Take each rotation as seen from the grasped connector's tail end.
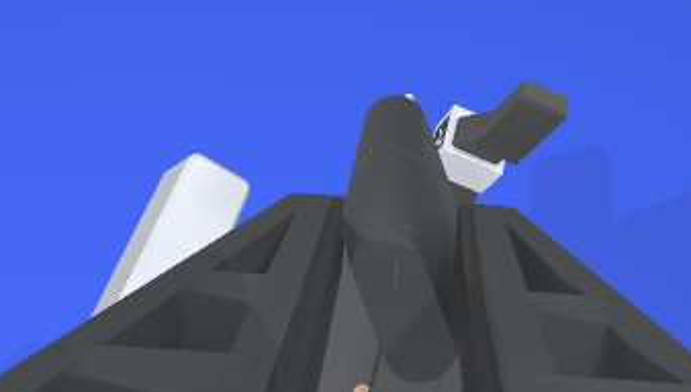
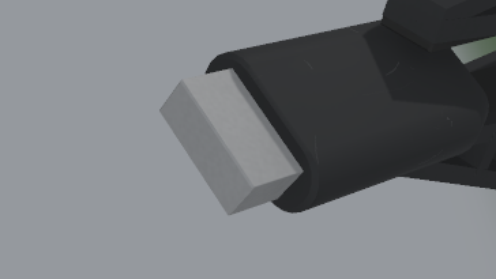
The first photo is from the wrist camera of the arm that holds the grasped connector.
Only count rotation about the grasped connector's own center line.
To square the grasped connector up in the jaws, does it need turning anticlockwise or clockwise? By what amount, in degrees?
clockwise, 23°

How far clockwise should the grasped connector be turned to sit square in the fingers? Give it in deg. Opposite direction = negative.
23

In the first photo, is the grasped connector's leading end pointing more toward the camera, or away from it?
away
